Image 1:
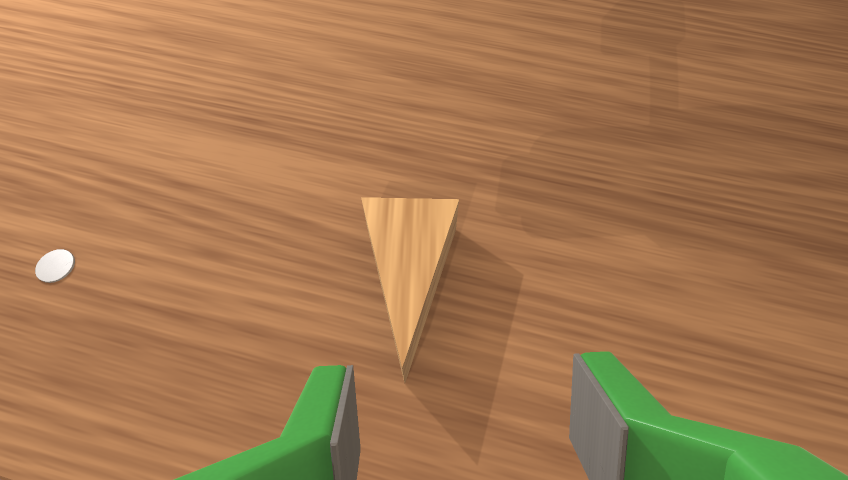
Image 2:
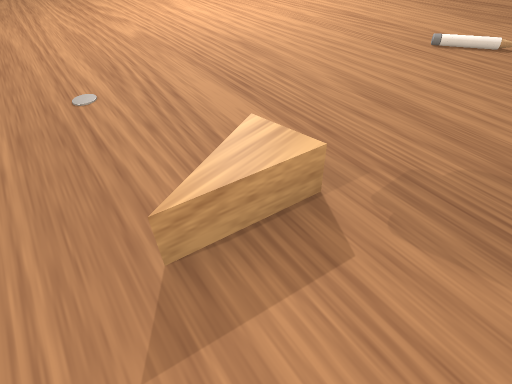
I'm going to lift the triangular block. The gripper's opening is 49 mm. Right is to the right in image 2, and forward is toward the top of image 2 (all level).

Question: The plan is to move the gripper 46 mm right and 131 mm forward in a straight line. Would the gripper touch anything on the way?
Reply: No
